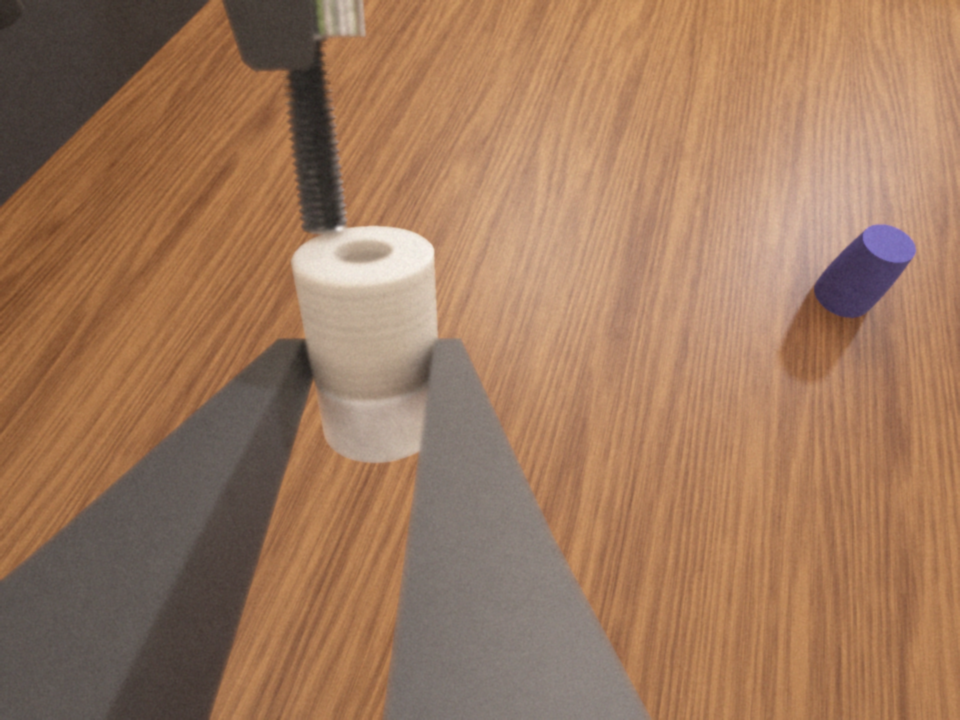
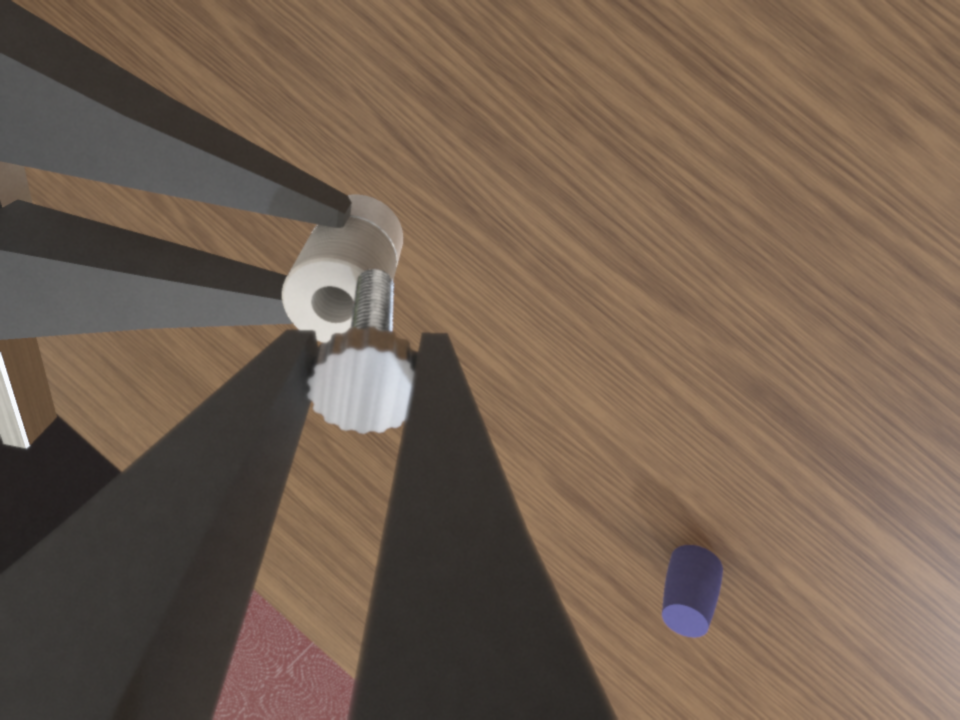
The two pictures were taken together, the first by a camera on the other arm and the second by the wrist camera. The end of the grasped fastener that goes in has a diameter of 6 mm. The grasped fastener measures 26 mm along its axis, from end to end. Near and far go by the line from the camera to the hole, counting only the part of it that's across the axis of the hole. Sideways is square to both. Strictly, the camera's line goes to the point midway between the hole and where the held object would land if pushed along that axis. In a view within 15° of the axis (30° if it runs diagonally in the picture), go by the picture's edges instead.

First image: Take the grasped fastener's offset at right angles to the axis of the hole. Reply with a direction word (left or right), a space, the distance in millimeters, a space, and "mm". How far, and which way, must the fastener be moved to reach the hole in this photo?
right 4 mm
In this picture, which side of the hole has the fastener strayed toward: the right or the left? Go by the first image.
It has strayed toward the left.
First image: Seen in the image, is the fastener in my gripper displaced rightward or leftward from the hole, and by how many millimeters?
Leftward, 4 mm
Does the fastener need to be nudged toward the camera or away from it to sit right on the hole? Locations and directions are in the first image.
Toward it
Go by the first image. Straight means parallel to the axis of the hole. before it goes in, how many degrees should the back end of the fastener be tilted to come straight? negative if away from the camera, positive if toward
+6°
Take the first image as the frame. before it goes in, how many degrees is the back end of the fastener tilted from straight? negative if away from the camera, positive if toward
-6°
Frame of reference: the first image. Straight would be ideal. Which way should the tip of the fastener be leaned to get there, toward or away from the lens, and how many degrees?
Away from the lens, 6°
